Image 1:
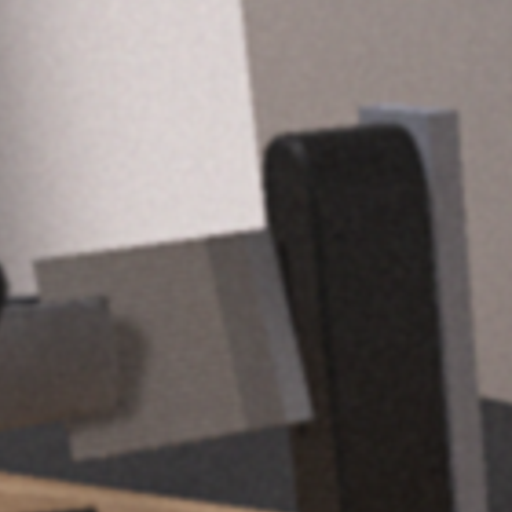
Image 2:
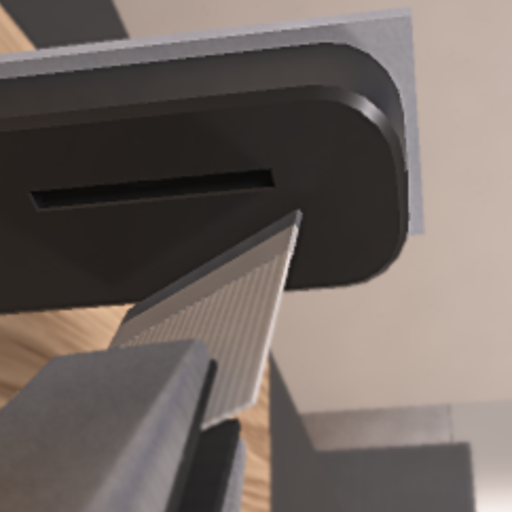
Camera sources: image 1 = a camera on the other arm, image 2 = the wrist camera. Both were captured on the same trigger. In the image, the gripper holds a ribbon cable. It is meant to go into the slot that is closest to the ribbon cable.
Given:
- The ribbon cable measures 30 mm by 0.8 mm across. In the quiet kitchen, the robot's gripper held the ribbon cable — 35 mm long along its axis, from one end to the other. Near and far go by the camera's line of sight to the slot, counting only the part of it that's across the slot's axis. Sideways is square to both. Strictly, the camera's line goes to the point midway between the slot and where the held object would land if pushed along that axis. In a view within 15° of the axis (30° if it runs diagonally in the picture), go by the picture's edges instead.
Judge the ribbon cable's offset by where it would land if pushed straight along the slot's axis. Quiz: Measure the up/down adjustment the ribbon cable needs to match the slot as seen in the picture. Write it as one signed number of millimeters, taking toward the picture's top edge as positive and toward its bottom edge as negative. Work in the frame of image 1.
-3.4 mm
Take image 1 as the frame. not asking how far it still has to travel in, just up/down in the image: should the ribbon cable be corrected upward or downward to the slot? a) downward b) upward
a
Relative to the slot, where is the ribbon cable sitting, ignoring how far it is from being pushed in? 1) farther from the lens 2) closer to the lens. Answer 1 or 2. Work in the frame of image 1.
2
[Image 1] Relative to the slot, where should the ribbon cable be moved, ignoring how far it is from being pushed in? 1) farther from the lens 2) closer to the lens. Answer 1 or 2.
1
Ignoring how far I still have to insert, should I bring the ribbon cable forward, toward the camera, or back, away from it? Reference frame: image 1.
I should bring it back.
